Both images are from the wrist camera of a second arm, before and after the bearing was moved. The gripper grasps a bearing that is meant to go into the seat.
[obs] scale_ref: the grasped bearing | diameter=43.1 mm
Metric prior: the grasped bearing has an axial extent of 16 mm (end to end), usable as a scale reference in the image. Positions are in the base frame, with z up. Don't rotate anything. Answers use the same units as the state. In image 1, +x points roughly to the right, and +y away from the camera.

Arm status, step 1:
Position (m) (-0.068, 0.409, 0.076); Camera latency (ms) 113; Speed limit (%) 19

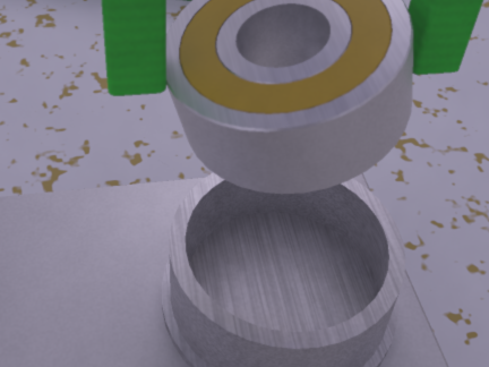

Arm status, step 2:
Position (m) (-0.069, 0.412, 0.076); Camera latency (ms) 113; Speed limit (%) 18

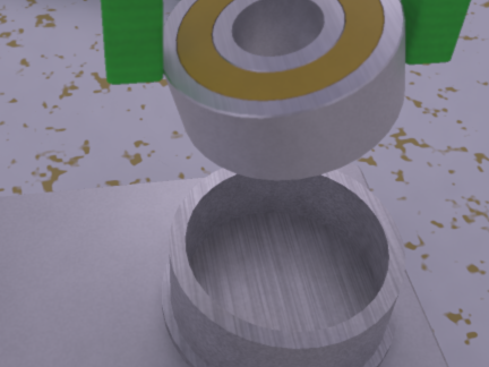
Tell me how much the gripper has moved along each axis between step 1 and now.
(-0.001, 0.003, 0.000)
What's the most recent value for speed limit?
18%
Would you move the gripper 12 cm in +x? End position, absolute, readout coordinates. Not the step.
(0.051, 0.412, 0.076)
